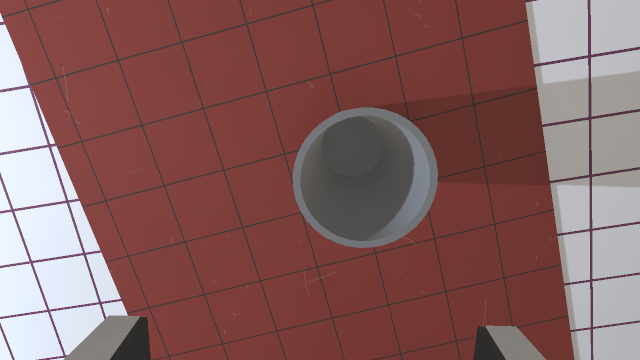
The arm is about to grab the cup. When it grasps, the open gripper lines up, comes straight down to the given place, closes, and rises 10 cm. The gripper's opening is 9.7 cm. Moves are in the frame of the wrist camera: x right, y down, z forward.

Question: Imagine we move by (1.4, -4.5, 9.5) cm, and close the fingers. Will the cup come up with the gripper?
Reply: Yes

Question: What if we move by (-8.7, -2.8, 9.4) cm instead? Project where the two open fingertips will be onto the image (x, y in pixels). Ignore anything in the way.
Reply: (51, 221) and (241, 226)

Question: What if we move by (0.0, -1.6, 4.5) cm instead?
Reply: (193, 262) and (434, 269)
